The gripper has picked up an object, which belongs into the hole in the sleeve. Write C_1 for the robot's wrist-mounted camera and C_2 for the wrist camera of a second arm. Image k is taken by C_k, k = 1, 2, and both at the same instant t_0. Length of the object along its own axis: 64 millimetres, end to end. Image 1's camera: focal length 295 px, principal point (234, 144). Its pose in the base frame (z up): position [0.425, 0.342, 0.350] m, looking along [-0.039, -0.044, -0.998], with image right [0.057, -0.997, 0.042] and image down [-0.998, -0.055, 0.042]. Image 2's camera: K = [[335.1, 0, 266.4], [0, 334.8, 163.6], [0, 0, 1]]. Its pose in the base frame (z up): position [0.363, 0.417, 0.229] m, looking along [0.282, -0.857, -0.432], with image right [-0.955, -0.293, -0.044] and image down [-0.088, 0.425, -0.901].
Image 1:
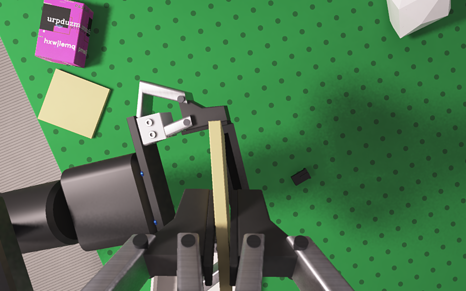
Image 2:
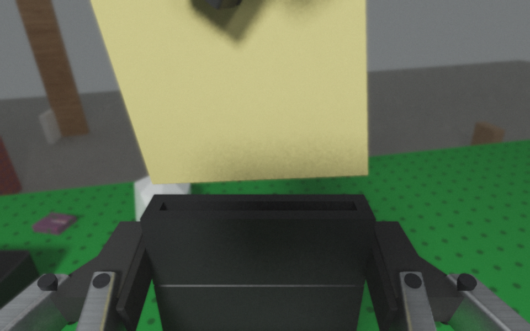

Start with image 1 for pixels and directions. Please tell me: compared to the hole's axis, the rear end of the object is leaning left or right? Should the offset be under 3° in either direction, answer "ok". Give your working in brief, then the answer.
Leading end at (224, 189)
50 mm back along its center line: (221, 202)
If it were straight, that would be at (224, 220)
The difference has a component of 3.2 px left
At about 2.55 px/mm, that's 3.2 / 2.55 = 1.3 mm
Its rear end leans asin(1.3 / 50) = 1° that way, so its leading end points right
=> ok
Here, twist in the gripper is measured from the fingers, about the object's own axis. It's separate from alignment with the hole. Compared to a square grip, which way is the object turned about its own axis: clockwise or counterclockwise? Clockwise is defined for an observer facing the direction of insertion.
Counterclockwise
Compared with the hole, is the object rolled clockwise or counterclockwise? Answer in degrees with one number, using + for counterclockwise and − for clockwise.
-10
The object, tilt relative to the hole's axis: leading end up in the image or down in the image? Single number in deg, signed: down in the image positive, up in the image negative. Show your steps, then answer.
Leading end at (224, 189)
50 mm back along its center line: (221, 202)
If it were straight, that would be at (224, 220)
The difference has a component of 17.5 px up in the image
At about 2.49 px/mm, that's 17.5 / 2.49 = 7.0 mm
Its rear end leans asin(7.0 / 50) = 8° that way, so its leading end points down in the image
=> 8
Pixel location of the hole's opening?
(236, 182)
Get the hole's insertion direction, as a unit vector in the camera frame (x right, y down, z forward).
[-0.04, -0.09, 1.00]
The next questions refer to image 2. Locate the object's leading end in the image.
(254, 176)
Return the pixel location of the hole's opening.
(258, 205)
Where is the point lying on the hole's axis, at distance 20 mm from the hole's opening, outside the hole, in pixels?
(257, 148)
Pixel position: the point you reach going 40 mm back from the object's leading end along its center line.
(226, 23)
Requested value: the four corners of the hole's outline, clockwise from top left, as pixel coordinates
(163, 201), (353, 201), (357, 210), (159, 210)
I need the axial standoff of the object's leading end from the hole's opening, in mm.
14.4 mm
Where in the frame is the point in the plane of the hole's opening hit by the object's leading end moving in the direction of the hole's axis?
(254, 219)
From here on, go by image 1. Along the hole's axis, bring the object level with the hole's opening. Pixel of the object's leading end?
(224, 183)
